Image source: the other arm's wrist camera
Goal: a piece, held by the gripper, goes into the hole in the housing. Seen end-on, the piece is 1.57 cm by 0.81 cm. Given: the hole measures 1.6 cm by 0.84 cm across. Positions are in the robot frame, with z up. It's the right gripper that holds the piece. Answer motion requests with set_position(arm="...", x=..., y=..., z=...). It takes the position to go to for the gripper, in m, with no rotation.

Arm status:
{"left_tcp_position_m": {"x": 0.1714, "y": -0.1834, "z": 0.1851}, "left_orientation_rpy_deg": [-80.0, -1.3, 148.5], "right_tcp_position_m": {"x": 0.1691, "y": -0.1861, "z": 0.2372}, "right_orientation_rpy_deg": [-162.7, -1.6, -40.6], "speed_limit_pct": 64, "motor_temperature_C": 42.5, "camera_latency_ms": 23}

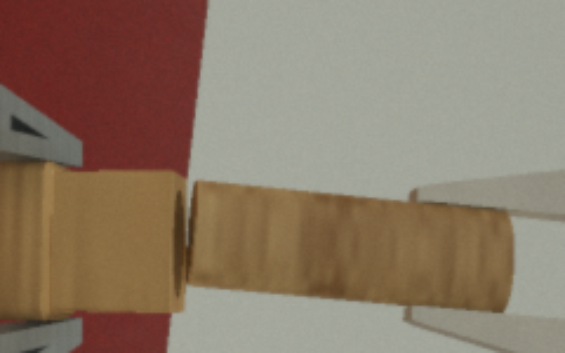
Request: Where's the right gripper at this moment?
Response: {"x": 0.1691, "y": -0.1861, "z": 0.2372}
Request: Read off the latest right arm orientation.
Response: [-162.7, -1.6, -40.6]
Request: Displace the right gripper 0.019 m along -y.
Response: set_position(arm="right", x=0.1691, y=-0.2051, z=0.2372)
